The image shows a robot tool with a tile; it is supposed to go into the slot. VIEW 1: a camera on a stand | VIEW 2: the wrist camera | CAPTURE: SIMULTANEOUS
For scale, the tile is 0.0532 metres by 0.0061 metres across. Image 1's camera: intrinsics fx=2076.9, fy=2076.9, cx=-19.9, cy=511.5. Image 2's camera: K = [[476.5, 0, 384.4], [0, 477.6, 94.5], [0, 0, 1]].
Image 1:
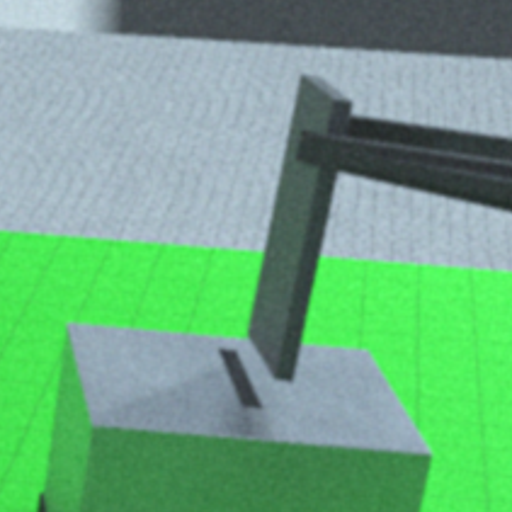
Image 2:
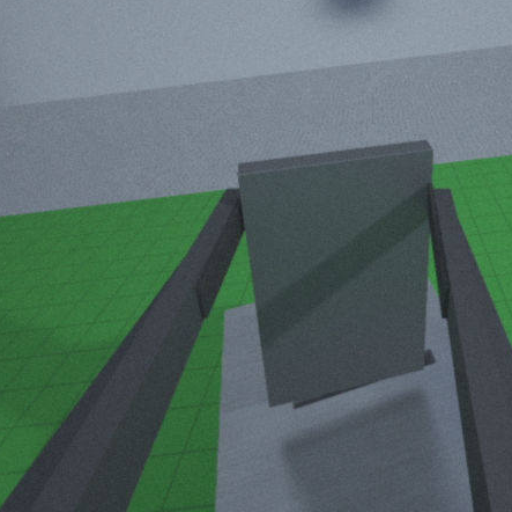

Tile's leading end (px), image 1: (269, 358)
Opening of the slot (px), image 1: (239, 377)
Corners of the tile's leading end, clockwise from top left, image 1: (246, 335), (264, 338), (293, 382), (274, 379)
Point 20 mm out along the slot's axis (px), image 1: (249, 320)
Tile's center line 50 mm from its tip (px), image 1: (300, 207)
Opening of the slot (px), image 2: (365, 377)
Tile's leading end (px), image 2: (347, 380)
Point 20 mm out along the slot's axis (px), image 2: (359, 336)
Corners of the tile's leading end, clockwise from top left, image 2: (268, 390), (418, 355), (423, 370), (269, 408)
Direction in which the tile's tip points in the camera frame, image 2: [0.00, 0.92, 0.38]
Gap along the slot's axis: 10 mm
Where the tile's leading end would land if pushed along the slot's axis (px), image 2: (351, 400)
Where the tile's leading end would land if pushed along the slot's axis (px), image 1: (263, 386)
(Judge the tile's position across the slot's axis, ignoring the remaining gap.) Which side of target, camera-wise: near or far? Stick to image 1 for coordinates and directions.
Near.
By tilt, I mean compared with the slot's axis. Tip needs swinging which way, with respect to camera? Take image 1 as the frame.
Away from the camera.
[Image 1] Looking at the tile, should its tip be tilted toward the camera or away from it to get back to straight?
away
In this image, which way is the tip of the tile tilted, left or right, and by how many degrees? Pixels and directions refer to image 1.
Left, 2 degrees
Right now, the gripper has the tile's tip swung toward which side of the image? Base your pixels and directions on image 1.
Left
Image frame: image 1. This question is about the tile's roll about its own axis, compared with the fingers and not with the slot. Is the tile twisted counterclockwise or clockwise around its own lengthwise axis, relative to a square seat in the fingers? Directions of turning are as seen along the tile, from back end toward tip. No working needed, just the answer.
Counterclockwise
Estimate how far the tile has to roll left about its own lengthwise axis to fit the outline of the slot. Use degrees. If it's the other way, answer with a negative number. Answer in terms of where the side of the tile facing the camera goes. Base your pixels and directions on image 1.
-1
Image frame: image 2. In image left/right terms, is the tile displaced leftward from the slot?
Yes
